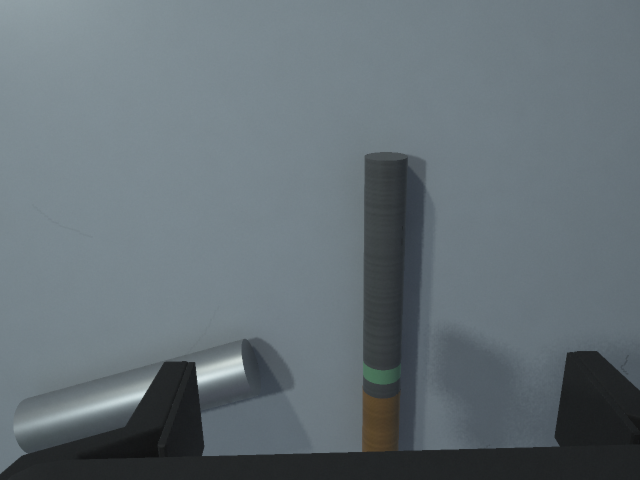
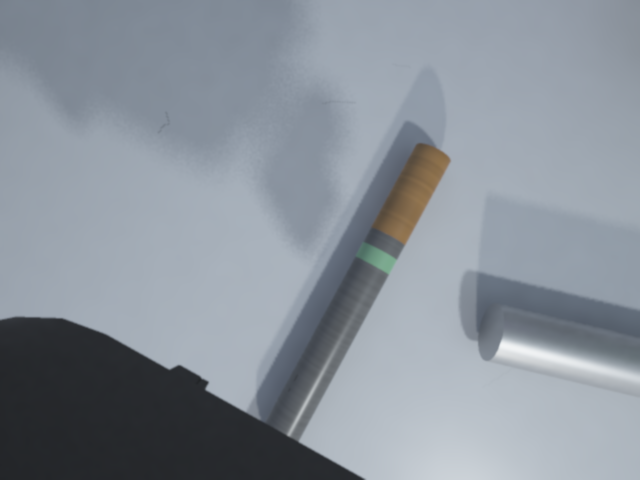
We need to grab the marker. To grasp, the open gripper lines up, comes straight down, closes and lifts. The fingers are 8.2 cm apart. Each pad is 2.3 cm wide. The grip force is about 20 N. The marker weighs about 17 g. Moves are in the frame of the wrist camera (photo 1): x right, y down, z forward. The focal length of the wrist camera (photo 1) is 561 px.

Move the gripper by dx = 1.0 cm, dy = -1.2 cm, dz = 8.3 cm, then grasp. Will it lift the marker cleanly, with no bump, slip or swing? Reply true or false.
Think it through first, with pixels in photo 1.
Open fingertips: [273, 308] and [491, 303]
Their height above the table: 2.3 cm
Way in: clear.
Between the pads: nothing. They close 0.7 cm short of it.
Answer: false

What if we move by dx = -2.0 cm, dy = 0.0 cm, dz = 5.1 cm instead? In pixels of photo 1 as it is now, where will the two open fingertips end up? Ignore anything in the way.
[170, 357] and [427, 350]
